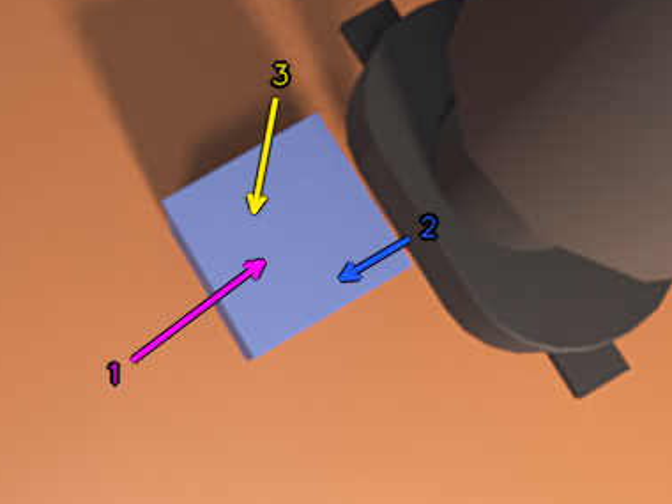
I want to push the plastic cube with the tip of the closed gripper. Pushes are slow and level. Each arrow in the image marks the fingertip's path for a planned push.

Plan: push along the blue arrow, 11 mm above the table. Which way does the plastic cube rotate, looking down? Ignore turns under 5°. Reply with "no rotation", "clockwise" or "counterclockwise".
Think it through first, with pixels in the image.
The push goes from (407, 239) to (342, 278).
In the image, it goes mostly left.
The center of mass is at (278, 247). Projected to the push's height, it's at (274, 254).
The push's line passes below the center of mass.
Pushing left, below the center of mass, turns it clockwise.
Answer: clockwise
